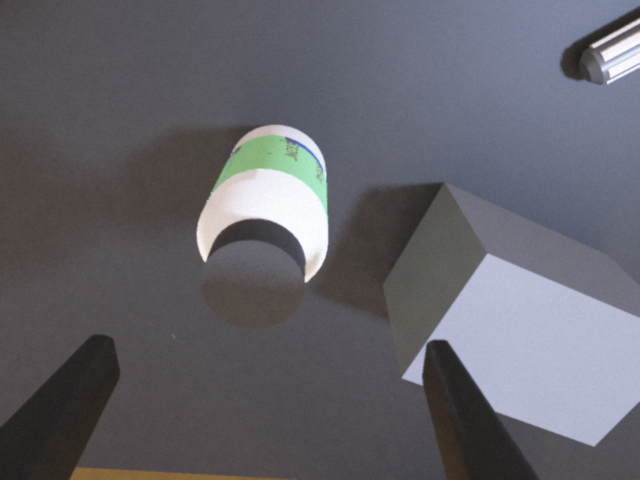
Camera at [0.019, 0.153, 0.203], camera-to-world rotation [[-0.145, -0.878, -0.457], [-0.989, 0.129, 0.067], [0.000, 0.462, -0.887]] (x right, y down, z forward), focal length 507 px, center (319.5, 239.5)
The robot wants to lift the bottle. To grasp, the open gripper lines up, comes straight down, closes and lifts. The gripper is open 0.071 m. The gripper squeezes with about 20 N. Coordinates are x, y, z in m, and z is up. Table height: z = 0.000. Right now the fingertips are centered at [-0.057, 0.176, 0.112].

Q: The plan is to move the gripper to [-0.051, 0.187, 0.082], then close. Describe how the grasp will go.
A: It's held firmly, and lifts cleanly.

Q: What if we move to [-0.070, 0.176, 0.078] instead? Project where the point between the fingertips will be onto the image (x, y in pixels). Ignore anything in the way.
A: [288, 317]

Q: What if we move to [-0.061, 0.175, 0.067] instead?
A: [287, 272]
